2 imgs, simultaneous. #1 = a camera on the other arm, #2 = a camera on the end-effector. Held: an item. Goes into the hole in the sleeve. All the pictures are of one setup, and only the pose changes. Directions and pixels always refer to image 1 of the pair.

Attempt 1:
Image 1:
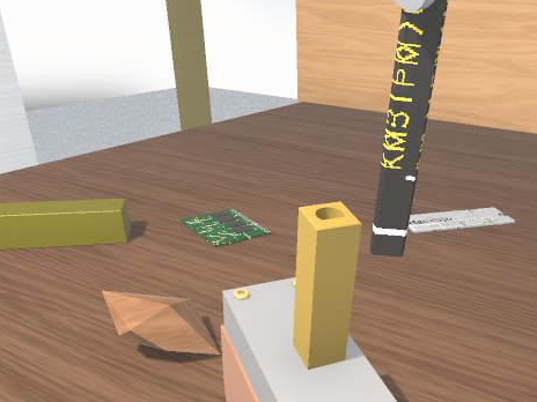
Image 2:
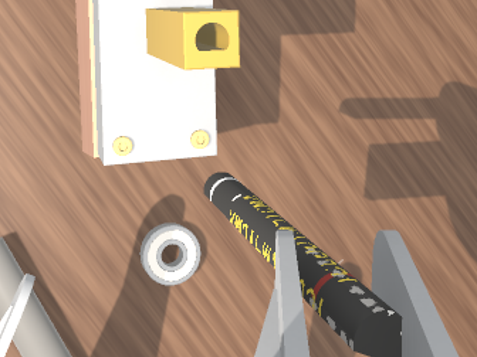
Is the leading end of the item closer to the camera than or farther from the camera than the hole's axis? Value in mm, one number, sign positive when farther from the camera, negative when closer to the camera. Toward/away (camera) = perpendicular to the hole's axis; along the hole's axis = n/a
-29
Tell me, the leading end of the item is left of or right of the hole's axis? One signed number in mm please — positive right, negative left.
15
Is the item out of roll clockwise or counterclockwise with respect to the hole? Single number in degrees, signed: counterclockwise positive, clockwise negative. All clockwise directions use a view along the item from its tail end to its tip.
-25
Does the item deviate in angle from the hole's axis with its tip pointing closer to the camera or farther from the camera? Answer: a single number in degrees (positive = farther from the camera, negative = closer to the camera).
0
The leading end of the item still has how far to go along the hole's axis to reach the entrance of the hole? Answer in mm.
8 mm

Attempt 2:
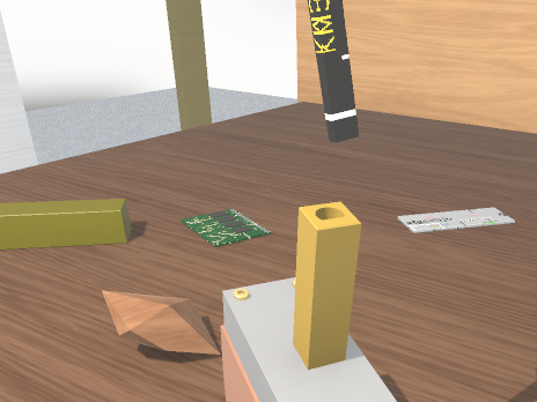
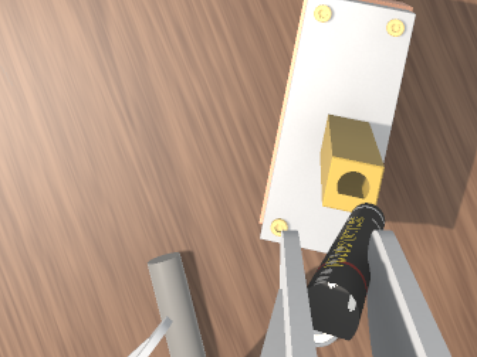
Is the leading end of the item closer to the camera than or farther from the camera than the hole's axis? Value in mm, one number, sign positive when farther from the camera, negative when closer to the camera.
1
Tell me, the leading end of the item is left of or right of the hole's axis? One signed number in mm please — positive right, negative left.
2
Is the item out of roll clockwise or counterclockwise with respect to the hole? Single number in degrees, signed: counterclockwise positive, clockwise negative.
-1
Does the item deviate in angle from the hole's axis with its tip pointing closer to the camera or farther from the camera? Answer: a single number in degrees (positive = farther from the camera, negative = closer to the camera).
-4
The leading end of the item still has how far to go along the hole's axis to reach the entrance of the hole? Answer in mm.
22 mm
